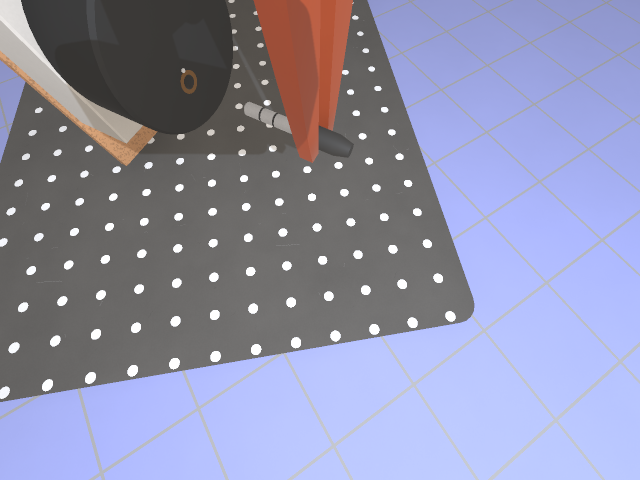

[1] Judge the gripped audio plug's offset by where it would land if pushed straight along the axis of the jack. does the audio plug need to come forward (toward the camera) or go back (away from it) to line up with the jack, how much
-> forward, 1.9 mm
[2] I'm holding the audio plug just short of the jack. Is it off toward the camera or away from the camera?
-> It's off away from the camera.
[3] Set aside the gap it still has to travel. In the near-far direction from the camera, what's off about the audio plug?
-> It's too far from the camera.
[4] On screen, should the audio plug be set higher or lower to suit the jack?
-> higher
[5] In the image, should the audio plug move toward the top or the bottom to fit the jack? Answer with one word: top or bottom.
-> top
